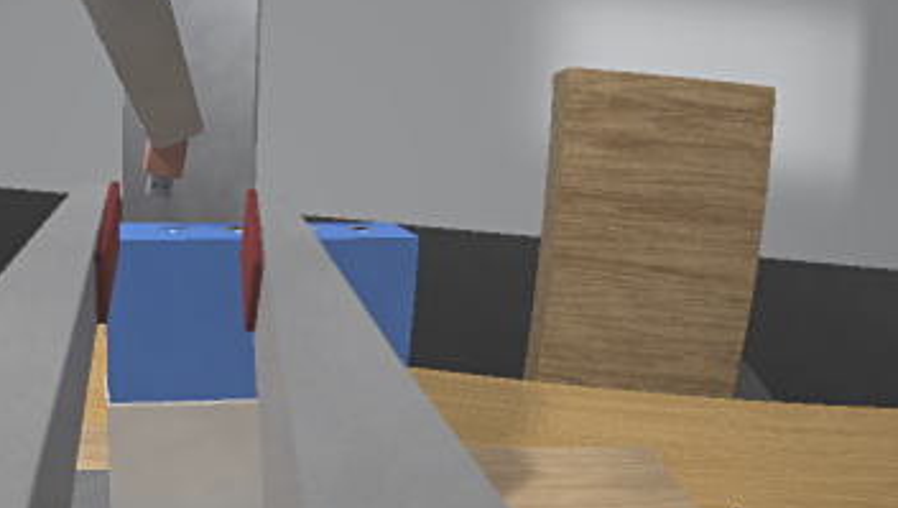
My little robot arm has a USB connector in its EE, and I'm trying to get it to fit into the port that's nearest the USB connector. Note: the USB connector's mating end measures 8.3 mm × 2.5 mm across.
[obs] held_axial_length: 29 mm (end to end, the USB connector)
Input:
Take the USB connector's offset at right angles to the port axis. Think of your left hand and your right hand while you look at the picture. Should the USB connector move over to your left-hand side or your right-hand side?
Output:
It should move over to the right-hand side.
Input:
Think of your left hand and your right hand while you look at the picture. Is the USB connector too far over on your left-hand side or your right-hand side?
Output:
It's too far over on the left-hand side.
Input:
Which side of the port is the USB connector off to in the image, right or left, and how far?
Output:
Left, 4.9 mm
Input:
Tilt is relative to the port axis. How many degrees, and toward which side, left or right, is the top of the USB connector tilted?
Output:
10 degrees, right
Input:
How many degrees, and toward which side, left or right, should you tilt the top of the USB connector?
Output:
10 degrees, left
